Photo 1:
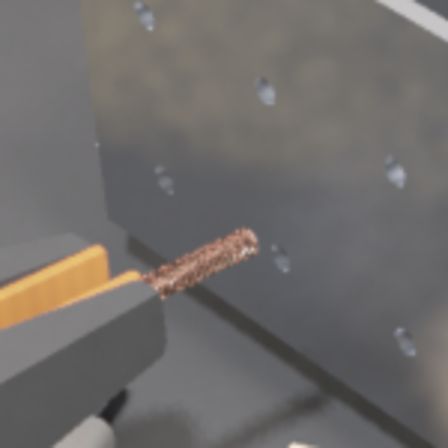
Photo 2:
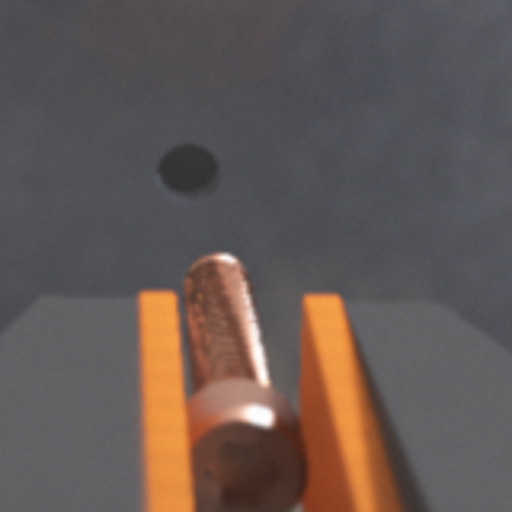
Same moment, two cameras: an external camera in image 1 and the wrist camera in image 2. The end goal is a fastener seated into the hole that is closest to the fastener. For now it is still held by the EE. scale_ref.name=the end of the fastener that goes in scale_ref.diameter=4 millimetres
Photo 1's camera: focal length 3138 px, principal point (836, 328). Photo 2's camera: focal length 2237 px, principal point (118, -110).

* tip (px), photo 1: (249, 241)
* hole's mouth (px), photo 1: (394, 172)
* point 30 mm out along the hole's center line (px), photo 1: (220, 255)
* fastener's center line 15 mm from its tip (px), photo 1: (157, 285)
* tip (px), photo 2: (217, 286)
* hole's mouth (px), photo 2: (188, 174)
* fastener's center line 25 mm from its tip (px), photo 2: (240, 461)
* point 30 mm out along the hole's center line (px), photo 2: (205, 324)
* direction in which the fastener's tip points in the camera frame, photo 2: [0.00, -0.15, 0.99]
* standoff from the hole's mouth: 25.6 mm
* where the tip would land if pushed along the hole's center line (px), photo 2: (200, 164)
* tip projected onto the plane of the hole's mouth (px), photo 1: (398, 169)
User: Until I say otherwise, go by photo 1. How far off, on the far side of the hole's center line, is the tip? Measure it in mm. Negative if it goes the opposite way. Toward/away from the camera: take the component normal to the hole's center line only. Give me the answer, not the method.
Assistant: -1.1
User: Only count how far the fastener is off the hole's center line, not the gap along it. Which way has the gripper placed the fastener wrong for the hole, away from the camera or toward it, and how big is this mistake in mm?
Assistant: Toward the camera, 1.1 mm.
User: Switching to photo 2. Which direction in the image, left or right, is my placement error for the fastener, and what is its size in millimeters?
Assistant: Right, 0.9 mm
